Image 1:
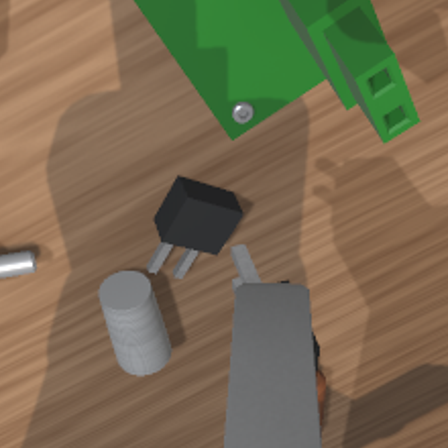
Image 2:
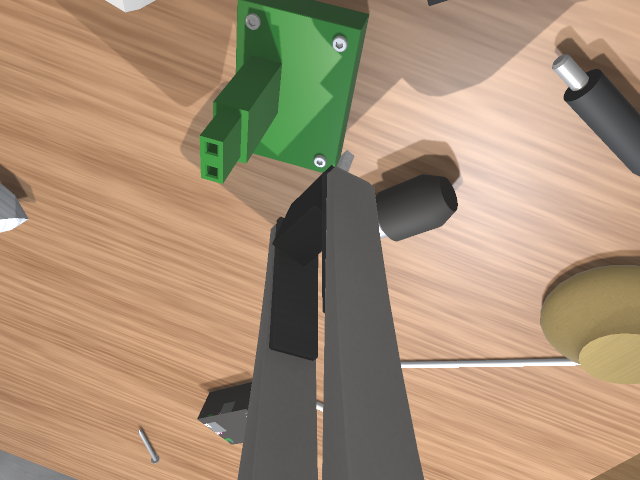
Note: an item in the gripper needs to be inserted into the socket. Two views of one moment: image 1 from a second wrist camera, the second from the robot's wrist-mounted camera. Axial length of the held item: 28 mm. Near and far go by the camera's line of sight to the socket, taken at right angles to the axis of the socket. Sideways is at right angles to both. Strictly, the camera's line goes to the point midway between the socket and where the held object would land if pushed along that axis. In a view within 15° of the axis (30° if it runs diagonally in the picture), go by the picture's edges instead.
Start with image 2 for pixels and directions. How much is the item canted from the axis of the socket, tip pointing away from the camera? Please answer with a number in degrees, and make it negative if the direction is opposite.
0

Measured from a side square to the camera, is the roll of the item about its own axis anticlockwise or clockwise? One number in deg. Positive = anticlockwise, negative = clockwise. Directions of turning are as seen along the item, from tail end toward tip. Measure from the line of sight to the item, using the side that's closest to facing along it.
-19

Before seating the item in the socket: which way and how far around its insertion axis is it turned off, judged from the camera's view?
clockwise 28°

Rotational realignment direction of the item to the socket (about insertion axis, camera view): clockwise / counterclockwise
counterclockwise

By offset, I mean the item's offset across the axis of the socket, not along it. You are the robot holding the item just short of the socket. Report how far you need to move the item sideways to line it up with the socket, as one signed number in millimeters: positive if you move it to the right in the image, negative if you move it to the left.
-29.4 mm

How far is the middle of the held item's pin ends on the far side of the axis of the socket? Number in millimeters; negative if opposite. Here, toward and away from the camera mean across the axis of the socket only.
-22.5
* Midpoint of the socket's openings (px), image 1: (389, 101)
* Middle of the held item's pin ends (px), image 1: (238, 266)
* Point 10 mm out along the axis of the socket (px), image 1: (416, 139)
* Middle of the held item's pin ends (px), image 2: (338, 164)
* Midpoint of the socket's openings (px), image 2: (211, 160)
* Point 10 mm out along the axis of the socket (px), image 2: (196, 182)
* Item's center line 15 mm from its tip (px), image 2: (323, 201)
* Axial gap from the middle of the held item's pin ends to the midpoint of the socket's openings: 2.0 mm
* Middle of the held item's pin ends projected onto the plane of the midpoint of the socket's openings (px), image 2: (340, 160)
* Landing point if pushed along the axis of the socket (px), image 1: (234, 258)
